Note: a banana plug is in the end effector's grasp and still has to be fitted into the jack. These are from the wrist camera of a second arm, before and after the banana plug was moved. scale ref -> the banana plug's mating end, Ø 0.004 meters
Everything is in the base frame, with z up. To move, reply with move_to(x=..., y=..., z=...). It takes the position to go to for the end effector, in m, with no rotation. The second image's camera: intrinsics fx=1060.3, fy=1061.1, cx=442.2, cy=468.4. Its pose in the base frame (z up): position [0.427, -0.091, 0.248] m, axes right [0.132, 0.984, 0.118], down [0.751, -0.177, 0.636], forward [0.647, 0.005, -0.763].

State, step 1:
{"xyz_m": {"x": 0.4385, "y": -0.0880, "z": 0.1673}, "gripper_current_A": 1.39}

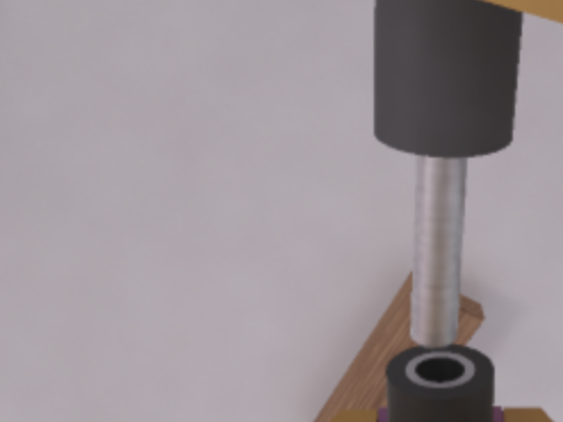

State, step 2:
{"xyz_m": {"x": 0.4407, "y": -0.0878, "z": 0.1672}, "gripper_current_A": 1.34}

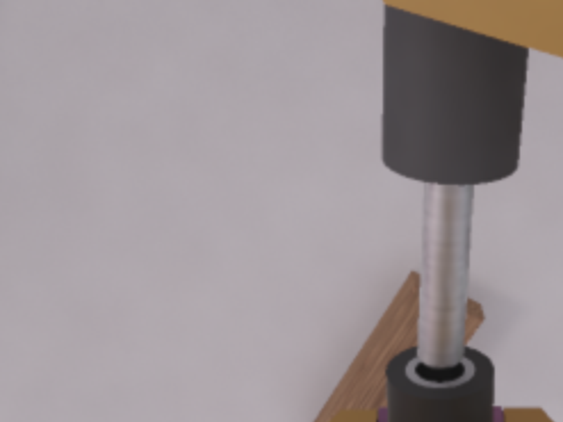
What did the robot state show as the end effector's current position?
{"x": 0.4407, "y": -0.0878, "z": 0.1672}

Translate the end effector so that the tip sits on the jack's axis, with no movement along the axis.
move_to(x=0.4406, y=-0.0879, z=0.1683)
